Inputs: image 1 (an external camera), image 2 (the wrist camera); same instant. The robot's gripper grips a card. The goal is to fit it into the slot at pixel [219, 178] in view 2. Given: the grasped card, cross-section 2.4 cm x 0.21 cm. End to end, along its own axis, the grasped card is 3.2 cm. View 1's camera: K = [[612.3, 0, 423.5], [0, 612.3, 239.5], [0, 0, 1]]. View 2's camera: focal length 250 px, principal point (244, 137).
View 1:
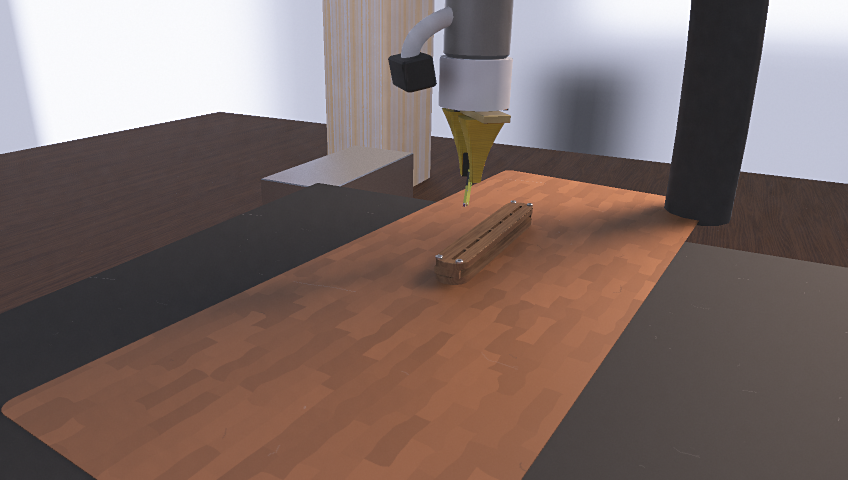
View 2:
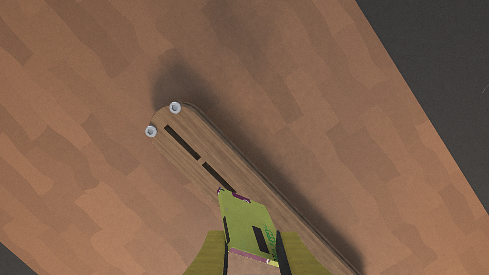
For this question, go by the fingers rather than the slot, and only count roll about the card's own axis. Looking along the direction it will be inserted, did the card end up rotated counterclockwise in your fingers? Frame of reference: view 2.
No

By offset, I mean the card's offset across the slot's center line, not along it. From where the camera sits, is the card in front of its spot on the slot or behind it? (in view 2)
in front

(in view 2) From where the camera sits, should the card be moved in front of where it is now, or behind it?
behind

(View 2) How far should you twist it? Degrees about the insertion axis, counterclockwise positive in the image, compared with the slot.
-15

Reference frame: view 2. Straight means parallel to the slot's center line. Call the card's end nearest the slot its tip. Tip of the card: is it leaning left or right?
Left.

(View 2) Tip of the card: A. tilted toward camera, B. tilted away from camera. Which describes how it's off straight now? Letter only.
A

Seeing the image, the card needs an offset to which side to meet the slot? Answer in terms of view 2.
The left

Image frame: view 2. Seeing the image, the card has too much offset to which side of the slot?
The right

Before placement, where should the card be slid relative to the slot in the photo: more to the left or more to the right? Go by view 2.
It should be slid more to the left.
